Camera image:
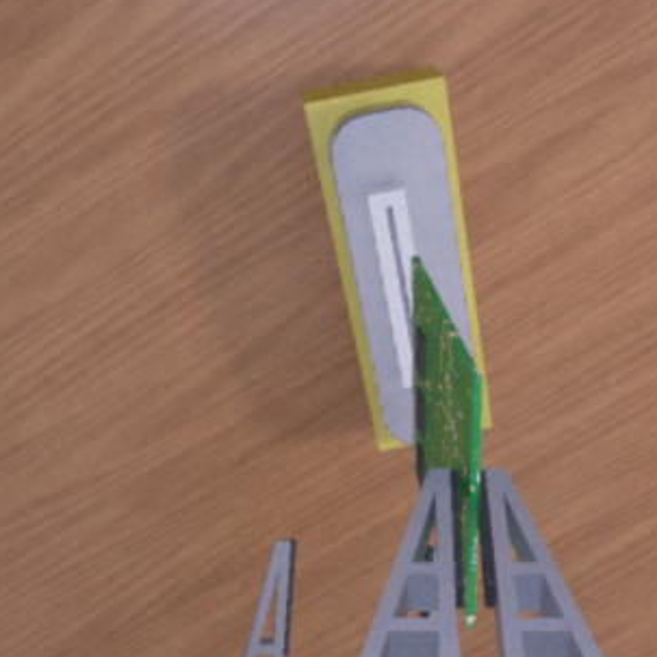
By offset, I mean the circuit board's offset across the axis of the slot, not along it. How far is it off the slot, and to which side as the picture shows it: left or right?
3.2 mm to the left
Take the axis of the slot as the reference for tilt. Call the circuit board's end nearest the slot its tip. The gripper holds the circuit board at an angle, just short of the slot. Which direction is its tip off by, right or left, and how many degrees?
Left, 2 degrees
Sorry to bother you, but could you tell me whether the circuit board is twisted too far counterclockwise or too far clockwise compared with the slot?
Clockwise
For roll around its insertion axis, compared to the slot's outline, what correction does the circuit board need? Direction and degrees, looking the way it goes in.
Counterclockwise 9°
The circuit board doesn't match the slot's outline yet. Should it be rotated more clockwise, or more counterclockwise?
It should be rotated more counterclockwise.
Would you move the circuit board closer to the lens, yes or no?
No
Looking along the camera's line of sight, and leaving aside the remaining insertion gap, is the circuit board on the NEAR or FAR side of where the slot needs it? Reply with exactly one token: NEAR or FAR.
NEAR
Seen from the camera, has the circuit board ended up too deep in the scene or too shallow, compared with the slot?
Too shallow
